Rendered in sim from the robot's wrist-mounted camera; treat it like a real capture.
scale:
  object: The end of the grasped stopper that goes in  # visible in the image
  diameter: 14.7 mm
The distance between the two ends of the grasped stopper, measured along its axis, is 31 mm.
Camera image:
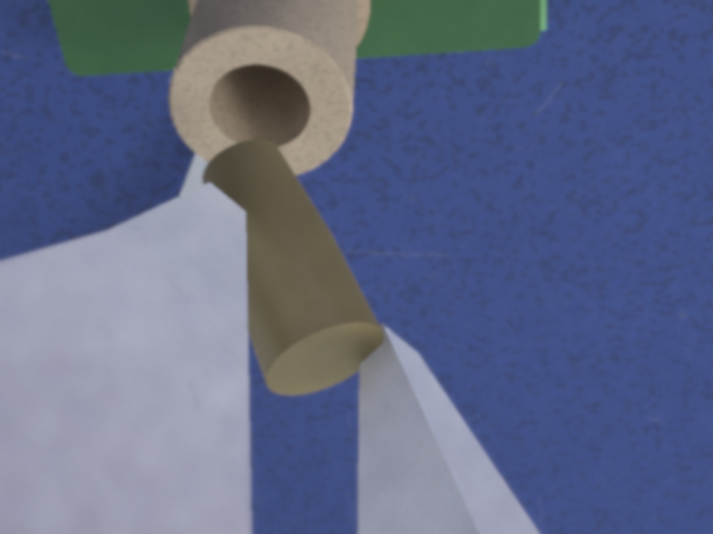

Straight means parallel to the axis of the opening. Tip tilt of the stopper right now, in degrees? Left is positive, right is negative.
+27°
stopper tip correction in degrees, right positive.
27
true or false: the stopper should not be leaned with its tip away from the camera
false
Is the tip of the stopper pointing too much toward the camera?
Yes
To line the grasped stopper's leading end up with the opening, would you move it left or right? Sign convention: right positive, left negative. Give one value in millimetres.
1
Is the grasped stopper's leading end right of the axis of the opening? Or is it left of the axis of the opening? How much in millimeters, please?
1 mm left
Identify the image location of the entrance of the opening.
(259, 107)
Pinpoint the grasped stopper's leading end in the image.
(242, 168)
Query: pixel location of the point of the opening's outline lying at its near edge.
(267, 65)
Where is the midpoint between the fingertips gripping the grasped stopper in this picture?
(303, 278)
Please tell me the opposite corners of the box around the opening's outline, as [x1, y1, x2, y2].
[209, 64, 310, 148]
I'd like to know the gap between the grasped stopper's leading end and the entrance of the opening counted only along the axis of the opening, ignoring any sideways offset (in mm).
15
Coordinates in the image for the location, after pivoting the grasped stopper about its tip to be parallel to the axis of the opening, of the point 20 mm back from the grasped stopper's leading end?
(223, 264)
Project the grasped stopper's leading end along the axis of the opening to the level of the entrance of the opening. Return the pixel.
(254, 107)
